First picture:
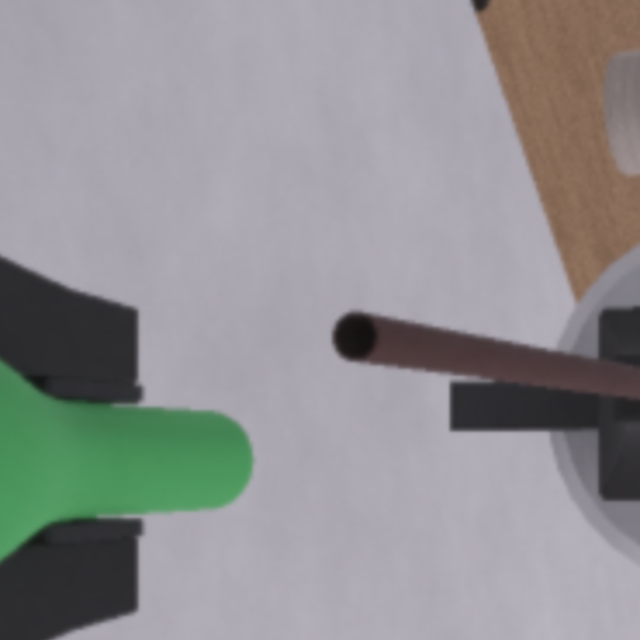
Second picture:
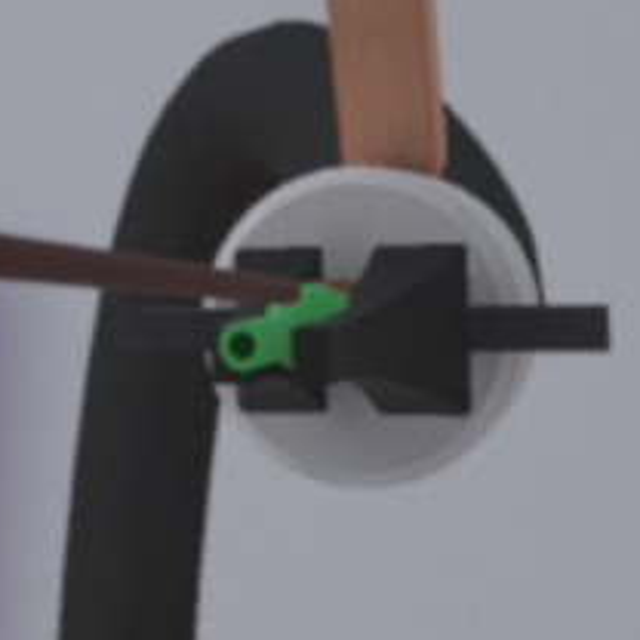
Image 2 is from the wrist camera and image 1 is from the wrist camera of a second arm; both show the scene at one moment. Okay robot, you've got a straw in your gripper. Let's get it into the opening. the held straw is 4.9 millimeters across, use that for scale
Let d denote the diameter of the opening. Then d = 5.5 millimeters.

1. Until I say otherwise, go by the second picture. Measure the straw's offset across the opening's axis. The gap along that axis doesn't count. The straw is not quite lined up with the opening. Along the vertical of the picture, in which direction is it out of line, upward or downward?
Upward
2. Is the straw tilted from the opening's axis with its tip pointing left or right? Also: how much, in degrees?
0.0°
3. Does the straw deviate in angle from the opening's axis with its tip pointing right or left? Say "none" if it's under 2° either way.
none
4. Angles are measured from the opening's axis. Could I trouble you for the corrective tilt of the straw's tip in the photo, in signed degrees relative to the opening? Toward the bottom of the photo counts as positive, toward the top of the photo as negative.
-4.0°
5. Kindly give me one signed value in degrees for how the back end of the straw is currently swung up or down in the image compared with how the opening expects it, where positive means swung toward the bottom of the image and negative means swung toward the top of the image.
-4.0°
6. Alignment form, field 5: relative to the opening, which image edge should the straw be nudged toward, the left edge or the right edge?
Left edge
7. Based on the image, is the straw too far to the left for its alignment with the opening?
No
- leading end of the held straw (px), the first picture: (355, 336)
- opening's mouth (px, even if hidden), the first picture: (209, 460)
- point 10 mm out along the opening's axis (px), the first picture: (247, 460)
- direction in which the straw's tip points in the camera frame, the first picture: [-0.40, 0.00, -0.92]
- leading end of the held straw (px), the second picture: (288, 292)
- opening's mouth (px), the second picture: (242, 346)
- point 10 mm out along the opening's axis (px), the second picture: (228, 350)
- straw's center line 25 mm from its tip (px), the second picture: (253, 287)
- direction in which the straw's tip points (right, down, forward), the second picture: [0.34, 0.07, 0.94]
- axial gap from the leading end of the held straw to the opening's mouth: 11.6 mm
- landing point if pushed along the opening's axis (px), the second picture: (302, 289)
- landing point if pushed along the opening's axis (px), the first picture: (317, 328)
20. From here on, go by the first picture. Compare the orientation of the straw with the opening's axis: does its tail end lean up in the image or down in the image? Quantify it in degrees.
0.5° up
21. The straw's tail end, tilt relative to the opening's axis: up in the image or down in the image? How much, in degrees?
0.5° up
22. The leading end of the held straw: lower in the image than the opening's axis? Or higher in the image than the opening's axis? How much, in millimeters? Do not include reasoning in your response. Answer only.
13.0 mm higher
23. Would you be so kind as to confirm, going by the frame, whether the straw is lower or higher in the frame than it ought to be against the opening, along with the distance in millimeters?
Higher, 13.0 mm
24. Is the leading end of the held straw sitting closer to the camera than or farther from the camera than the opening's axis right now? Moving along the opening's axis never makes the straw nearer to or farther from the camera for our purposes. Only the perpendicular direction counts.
closer
